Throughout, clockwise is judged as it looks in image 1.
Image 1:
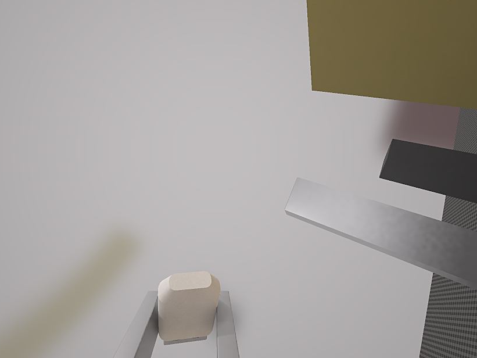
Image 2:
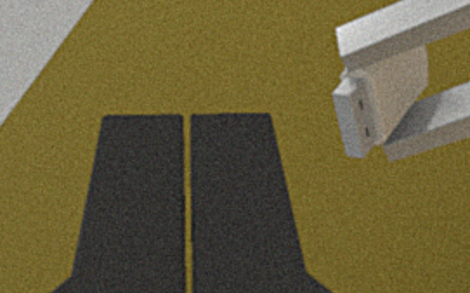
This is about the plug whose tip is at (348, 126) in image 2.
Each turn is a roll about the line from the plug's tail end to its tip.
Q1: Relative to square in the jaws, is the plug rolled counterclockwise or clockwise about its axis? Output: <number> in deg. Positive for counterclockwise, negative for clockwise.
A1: 9
